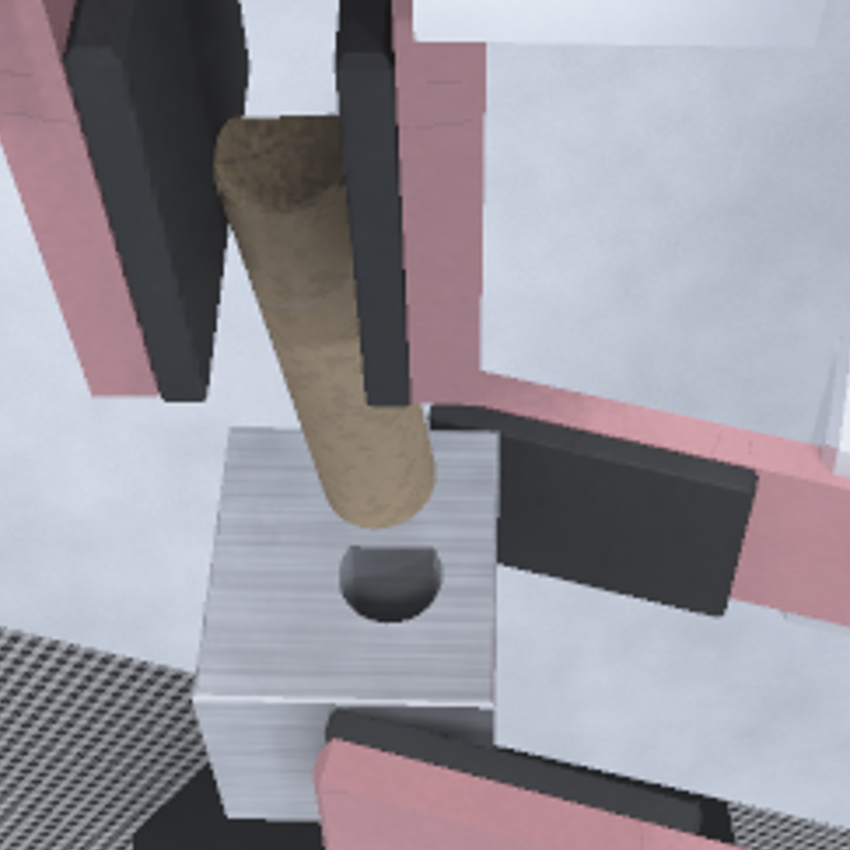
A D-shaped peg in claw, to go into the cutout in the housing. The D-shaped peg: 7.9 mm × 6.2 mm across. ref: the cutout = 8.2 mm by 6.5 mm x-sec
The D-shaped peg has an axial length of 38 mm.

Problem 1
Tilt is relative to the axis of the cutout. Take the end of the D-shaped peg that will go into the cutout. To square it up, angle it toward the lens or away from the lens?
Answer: Toward the lens
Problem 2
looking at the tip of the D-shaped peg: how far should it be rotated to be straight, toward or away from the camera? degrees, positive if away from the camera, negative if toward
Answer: -4.4°
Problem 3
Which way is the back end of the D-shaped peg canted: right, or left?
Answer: It's canted left.
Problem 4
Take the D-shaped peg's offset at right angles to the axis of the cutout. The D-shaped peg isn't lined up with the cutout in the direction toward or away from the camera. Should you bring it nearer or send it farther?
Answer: Farther
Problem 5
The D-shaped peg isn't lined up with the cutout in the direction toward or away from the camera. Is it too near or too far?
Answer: Too near
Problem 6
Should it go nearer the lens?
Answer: No
